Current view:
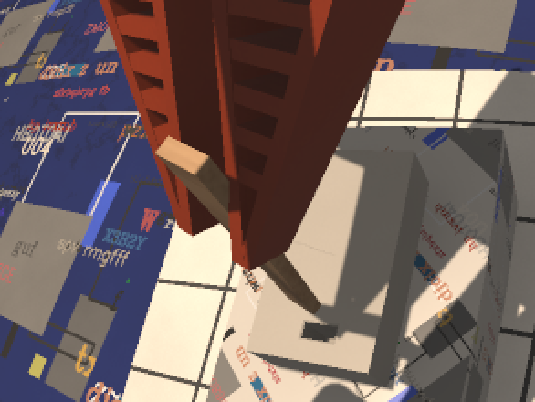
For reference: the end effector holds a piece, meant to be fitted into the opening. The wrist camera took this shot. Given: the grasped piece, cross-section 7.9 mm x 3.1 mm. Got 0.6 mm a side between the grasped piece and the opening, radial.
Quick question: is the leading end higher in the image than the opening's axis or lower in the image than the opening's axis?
Higher

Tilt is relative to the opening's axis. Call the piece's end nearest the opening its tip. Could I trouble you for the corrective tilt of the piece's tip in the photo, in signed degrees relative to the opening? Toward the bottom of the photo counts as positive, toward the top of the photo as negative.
+3.4°

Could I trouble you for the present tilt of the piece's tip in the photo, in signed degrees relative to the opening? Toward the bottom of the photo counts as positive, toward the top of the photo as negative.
-3.4°

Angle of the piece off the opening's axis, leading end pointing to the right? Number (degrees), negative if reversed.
-9.7

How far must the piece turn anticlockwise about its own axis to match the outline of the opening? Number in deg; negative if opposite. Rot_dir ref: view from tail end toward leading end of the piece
22.4

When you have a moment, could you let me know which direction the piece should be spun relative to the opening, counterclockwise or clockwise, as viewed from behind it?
Counterclockwise
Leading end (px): (304, 301)
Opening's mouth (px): (318, 331)
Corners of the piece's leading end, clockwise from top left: (295, 287), (321, 304), (314, 315), (287, 297)
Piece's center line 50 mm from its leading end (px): (227, 208)
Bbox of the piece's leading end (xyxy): [287, 287, 321, 315]
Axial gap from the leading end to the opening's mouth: 10 mm
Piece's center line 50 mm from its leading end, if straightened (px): (180, 204)
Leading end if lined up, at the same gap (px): (302, 319)
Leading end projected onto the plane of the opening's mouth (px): (320, 314)
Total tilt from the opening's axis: 10.3 deg
